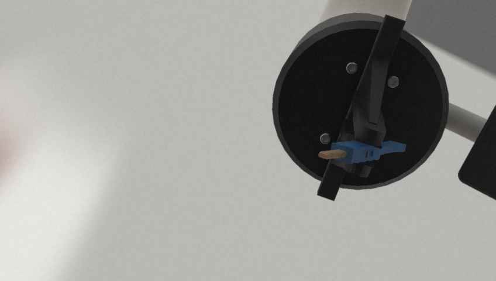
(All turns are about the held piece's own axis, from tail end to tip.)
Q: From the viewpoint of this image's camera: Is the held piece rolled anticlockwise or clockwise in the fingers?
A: Anticlockwise
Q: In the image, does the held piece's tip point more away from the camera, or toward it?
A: Toward
